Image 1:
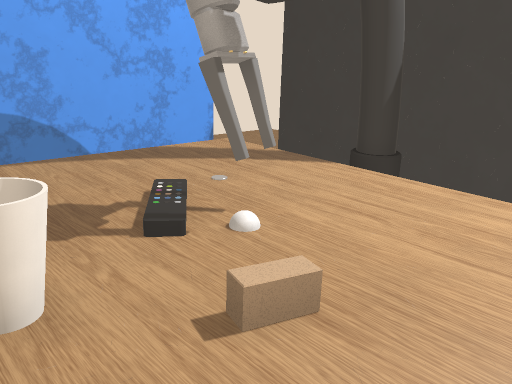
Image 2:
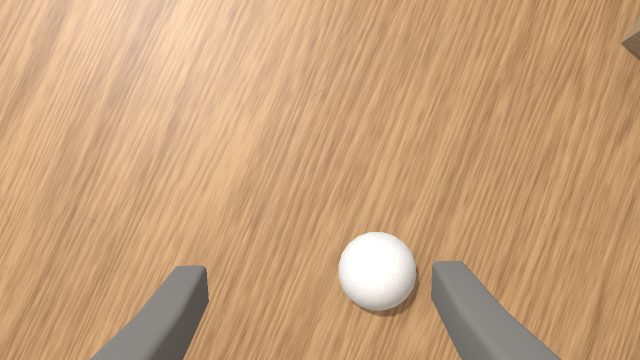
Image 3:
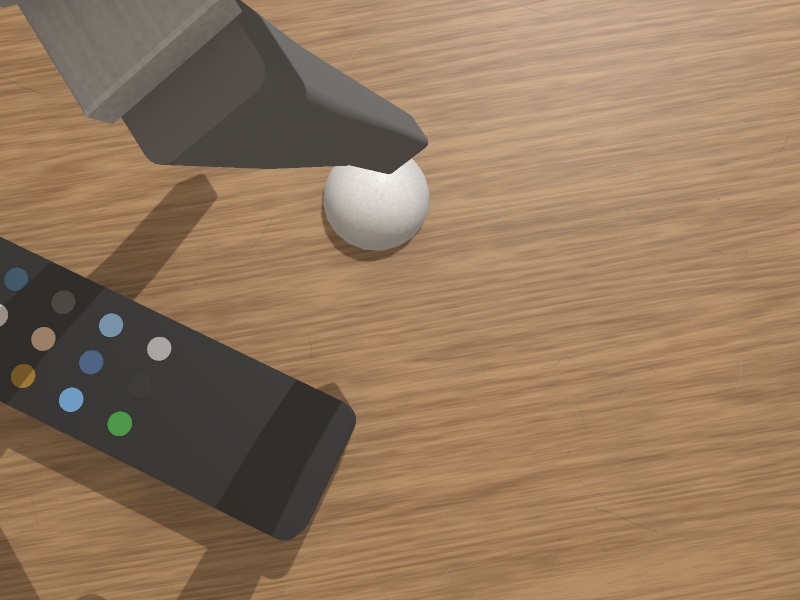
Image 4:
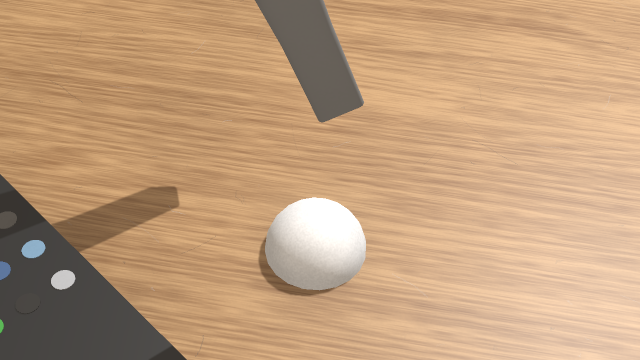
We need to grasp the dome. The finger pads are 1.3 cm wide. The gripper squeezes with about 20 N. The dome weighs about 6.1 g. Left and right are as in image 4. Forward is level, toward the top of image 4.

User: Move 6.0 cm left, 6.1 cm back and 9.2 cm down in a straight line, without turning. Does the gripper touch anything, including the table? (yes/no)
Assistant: yes
